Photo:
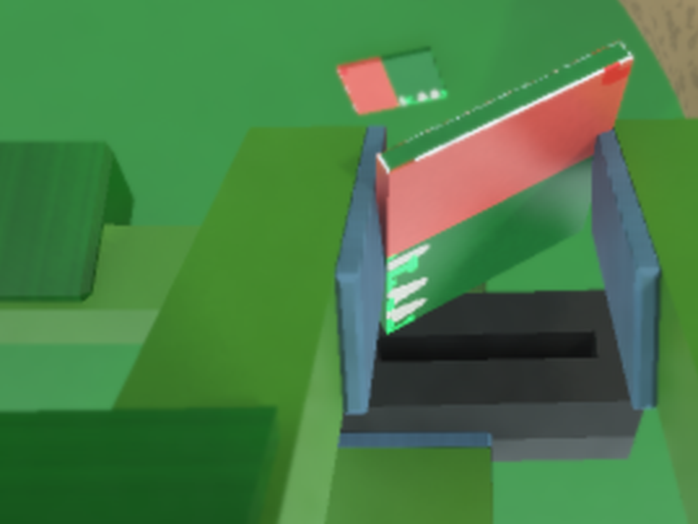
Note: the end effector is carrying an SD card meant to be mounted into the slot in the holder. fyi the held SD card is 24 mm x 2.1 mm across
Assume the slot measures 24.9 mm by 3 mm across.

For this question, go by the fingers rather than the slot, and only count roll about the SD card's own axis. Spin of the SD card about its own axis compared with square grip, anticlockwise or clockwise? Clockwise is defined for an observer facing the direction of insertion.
Anticlockwise
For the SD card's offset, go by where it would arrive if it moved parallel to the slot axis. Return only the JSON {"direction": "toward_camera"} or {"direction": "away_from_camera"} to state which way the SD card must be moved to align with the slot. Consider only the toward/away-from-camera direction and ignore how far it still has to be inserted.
{"direction": "toward_camera"}
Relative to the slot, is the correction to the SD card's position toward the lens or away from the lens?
Toward the lens
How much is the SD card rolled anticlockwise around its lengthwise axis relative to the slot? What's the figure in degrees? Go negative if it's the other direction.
30.0
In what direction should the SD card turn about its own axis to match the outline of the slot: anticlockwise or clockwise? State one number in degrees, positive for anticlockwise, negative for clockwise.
-30.0
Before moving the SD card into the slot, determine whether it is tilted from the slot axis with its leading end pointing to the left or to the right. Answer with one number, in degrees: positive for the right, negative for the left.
-5.2
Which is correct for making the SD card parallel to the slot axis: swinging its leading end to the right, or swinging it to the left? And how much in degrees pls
Right, 5.2 degrees
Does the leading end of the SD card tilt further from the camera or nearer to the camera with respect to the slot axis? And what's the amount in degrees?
Nearer, 2.5 degrees
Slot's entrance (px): (485, 346)
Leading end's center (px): (482, 273)
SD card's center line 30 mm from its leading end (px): (507, 116)
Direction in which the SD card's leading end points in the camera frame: [-0.05, 0.58, 0.81]
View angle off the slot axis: 19.6 degrees
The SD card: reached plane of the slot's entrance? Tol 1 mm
No
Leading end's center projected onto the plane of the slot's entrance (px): (484, 317)
